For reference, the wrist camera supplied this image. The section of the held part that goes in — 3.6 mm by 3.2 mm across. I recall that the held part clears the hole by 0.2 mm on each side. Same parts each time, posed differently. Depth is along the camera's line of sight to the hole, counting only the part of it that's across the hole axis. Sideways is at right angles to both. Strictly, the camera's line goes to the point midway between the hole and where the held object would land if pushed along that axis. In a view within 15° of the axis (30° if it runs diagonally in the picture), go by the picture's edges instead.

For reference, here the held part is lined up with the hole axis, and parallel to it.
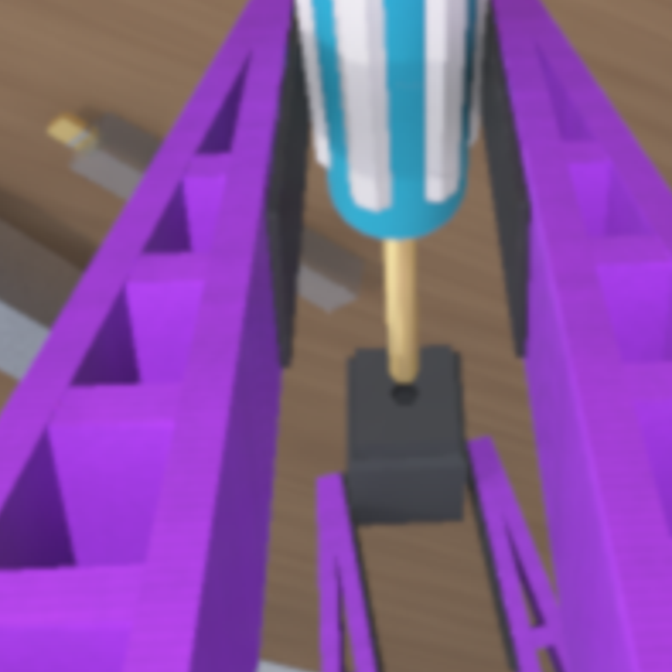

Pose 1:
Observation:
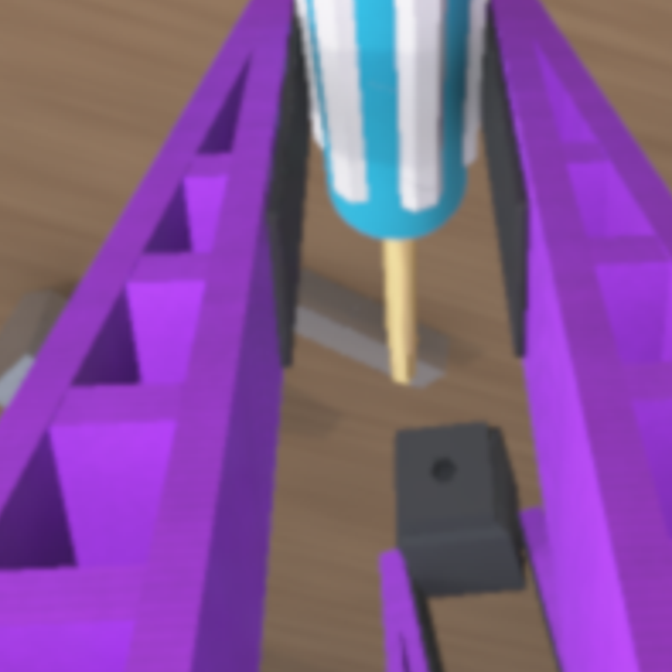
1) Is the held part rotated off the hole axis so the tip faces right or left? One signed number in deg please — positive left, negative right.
7

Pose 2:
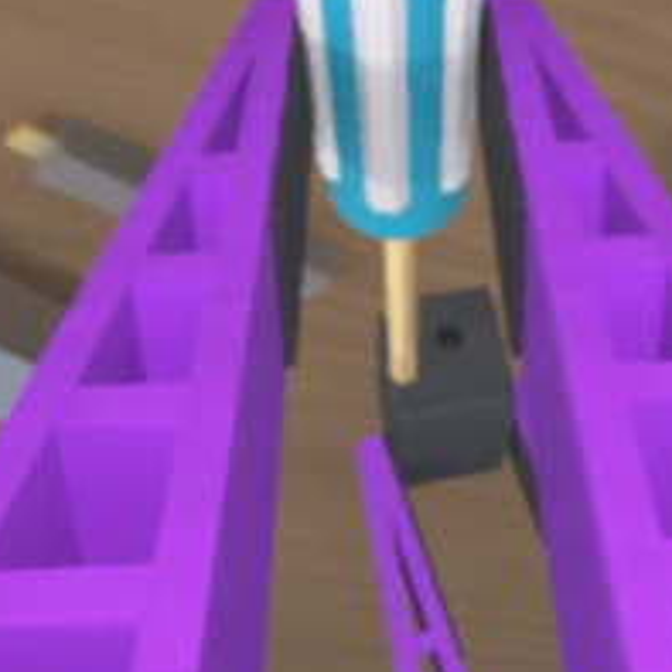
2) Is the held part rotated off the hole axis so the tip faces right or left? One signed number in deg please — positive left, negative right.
-2

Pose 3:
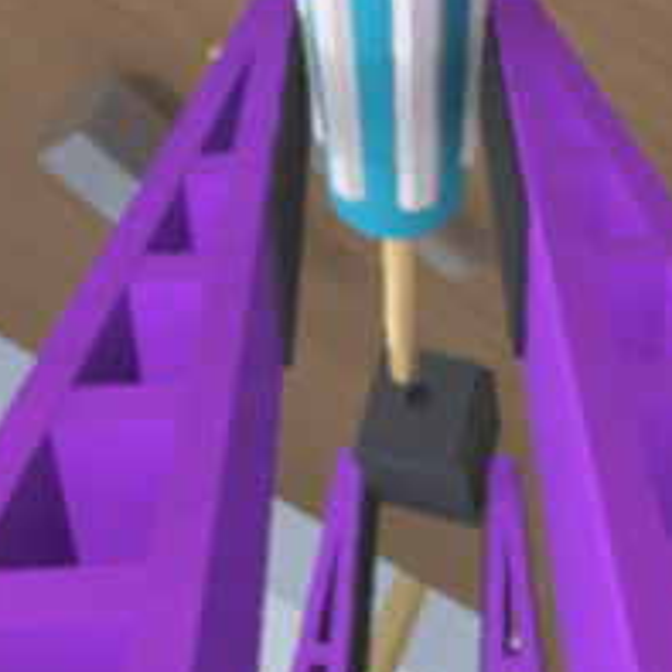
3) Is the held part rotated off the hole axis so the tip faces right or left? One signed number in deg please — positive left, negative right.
6

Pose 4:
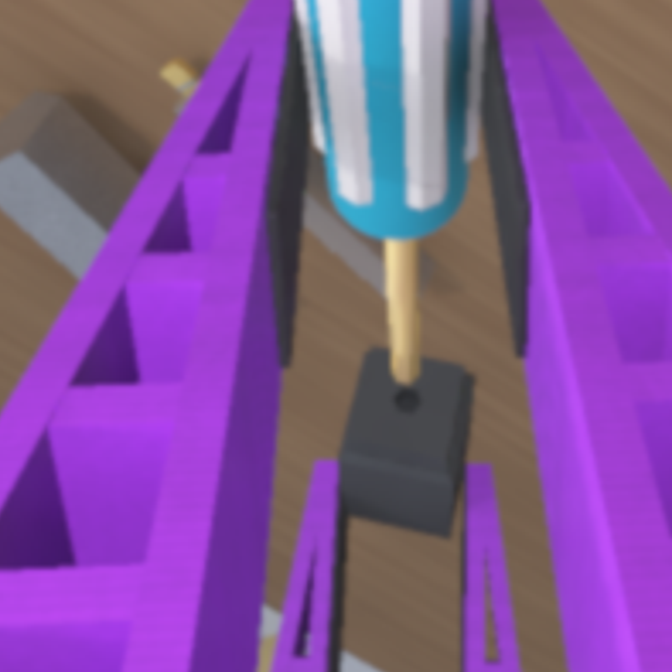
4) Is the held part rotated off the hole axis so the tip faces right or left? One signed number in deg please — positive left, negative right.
0

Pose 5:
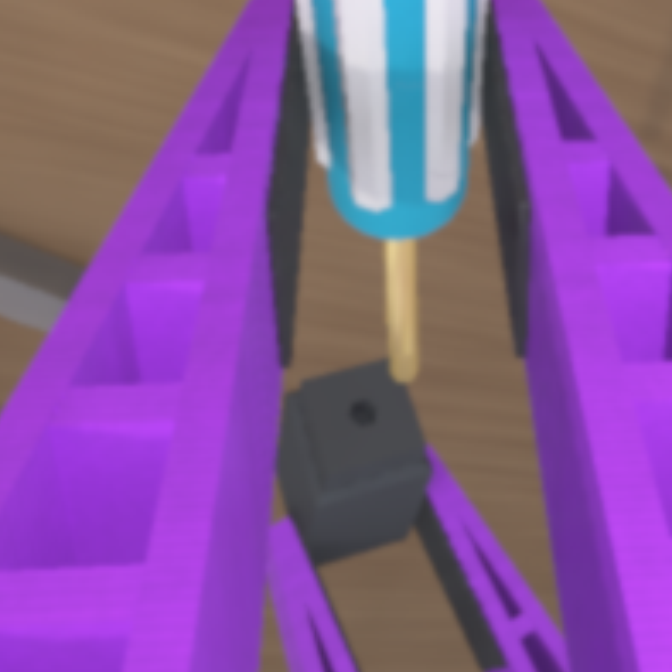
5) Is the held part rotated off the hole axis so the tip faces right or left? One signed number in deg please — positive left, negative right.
-7

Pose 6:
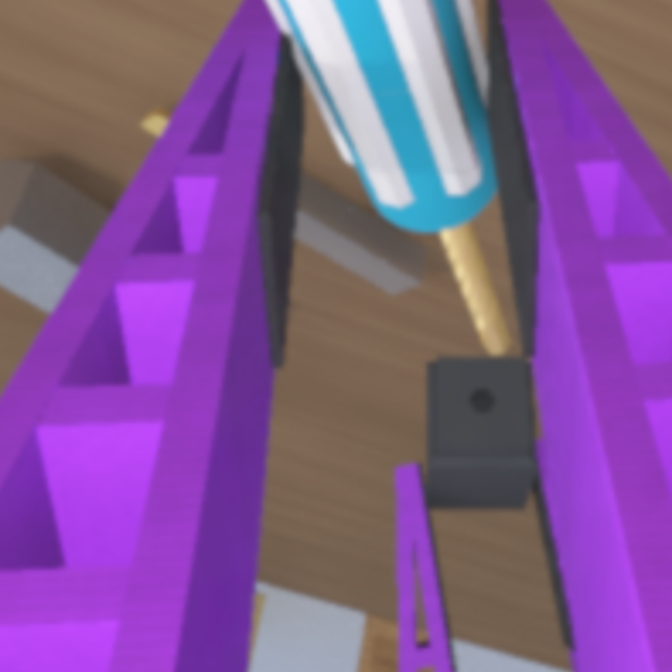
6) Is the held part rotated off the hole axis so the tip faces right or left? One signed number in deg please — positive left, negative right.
-10

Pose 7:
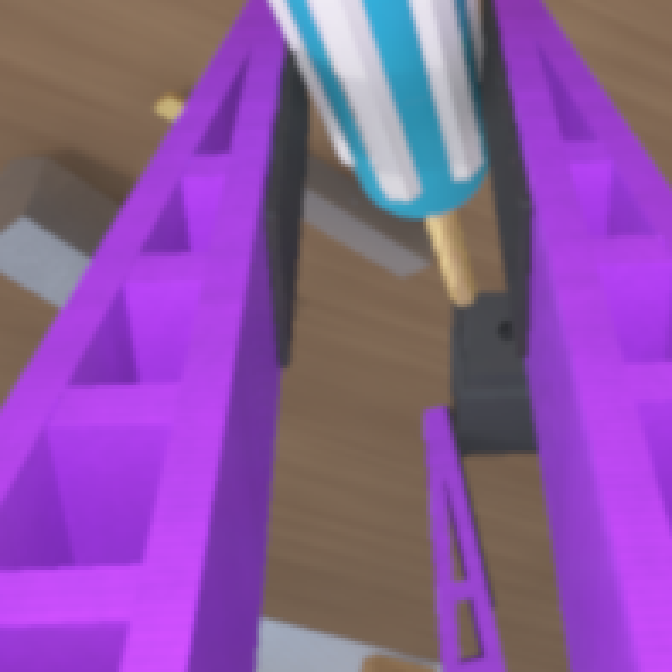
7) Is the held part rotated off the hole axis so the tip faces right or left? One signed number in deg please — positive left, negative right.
-5
